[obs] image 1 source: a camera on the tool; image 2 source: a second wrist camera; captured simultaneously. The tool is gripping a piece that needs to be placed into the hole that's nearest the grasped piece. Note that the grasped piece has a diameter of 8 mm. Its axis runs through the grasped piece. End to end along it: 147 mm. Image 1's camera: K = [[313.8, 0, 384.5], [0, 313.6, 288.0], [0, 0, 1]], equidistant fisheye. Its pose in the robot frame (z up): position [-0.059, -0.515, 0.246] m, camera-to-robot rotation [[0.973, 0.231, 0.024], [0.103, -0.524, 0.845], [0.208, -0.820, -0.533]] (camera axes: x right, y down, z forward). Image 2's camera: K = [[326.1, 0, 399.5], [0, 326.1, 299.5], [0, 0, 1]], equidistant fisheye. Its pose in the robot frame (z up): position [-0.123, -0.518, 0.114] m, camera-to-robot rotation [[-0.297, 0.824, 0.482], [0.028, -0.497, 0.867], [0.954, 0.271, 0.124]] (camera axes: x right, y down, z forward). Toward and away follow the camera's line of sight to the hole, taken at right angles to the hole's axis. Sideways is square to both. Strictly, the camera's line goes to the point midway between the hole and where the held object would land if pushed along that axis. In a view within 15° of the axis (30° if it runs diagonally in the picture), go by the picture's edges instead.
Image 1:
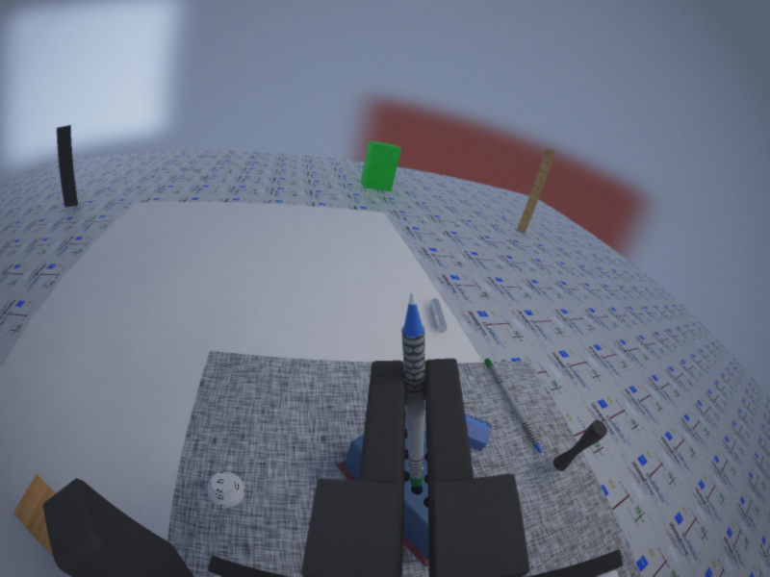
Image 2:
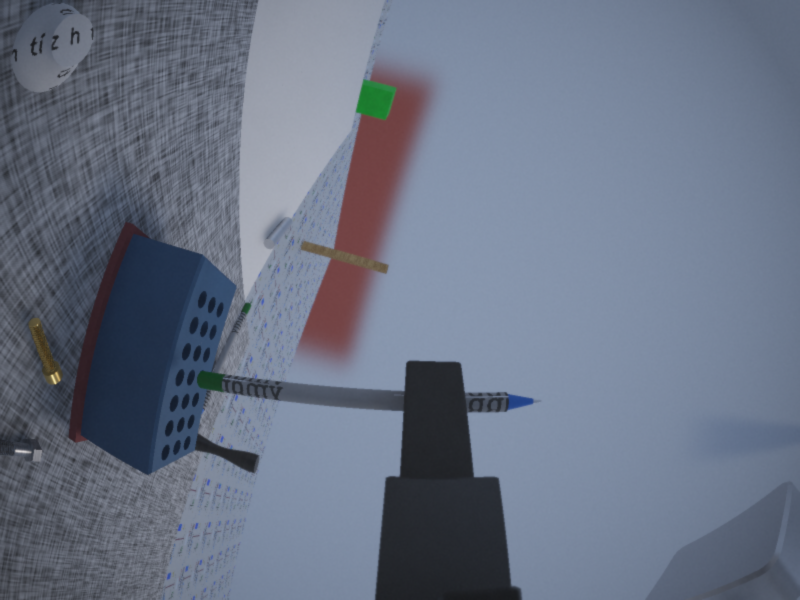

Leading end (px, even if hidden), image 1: [416, 481]
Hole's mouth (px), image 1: [416, 489]
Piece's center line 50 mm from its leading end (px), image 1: [415, 447]
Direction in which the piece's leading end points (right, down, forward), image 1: [0.08, 0.84, 0.54]
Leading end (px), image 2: [200, 379]
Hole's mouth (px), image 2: [179, 377]
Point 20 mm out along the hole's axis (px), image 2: [215, 391]
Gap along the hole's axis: 12 mm
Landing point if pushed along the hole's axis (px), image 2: [179, 370]
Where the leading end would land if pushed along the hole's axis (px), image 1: [411, 487]
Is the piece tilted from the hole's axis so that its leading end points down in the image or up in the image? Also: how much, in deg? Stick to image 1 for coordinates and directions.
Down, 0.5°
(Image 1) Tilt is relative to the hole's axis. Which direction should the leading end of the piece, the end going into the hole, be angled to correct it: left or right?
left
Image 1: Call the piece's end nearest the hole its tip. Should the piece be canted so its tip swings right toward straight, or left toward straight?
Left
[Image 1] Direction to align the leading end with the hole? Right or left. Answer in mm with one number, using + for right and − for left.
4
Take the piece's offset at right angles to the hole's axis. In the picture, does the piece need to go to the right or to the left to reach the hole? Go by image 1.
It needs to go to the right.
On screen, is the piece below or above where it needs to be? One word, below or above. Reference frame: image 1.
above
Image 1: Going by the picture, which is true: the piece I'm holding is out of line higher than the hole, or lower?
higher
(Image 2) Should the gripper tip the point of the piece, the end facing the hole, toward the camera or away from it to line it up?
Toward the camera
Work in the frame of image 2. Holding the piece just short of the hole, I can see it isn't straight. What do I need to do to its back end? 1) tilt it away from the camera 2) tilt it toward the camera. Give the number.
1
